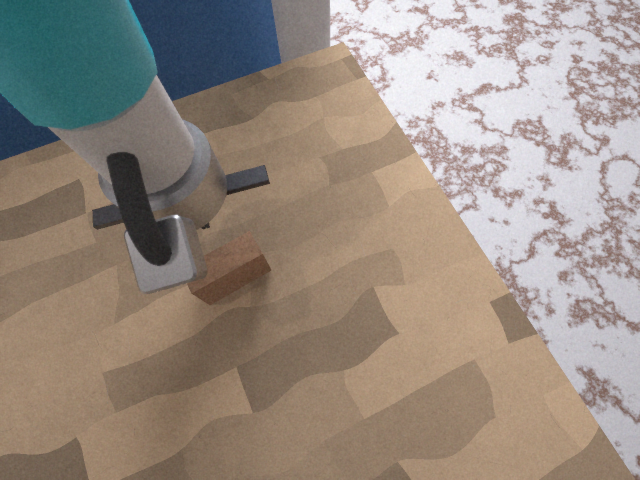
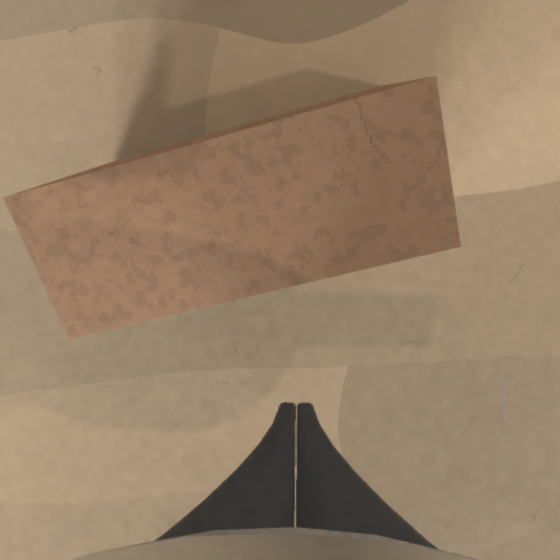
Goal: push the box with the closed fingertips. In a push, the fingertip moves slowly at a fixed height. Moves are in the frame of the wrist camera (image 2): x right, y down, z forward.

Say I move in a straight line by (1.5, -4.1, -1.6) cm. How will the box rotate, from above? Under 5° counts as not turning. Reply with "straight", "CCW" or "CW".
CCW

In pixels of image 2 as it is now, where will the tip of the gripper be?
(392, 189)

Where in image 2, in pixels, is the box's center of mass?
(247, 194)
